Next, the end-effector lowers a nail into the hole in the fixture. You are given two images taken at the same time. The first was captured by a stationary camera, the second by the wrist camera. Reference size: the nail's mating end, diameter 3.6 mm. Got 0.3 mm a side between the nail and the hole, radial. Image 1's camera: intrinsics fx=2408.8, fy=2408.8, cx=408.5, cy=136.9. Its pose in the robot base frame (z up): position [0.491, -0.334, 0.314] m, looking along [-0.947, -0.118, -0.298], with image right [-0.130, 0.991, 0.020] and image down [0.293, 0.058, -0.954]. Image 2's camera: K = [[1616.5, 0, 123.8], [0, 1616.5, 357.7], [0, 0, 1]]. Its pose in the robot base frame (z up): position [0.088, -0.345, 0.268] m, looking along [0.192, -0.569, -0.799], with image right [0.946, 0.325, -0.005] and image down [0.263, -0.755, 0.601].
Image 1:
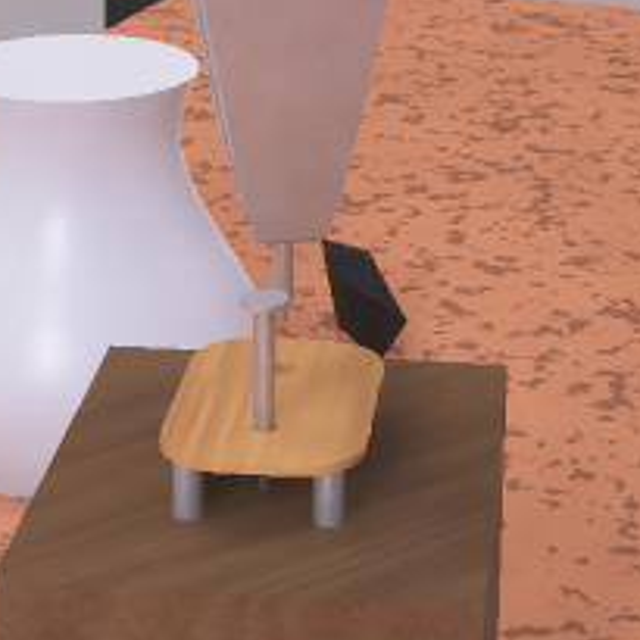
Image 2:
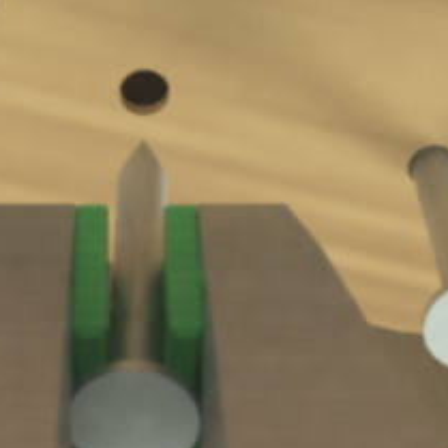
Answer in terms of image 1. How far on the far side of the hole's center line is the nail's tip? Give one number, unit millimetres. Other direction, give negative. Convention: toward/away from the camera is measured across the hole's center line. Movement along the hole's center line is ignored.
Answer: 0
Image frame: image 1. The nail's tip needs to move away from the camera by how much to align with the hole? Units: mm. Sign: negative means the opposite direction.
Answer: 0
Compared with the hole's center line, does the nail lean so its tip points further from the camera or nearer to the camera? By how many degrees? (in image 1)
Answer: Nearer, 1 degree
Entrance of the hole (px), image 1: (283, 368)
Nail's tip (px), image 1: (282, 325)
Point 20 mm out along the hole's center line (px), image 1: (283, 260)
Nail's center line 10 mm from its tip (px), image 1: (282, 270)
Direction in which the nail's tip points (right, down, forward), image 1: [-0.02, 0.96, 0.28]
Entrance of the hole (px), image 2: (144, 92)
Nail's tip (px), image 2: (143, 143)
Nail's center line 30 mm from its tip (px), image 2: (134, 379)
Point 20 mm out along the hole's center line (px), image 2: (145, 224)
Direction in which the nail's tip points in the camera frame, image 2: [0.03, -0.60, 0.80]
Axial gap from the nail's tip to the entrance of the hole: 8 mm
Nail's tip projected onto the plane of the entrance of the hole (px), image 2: (142, 94)
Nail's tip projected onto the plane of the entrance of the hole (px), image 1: (282, 368)
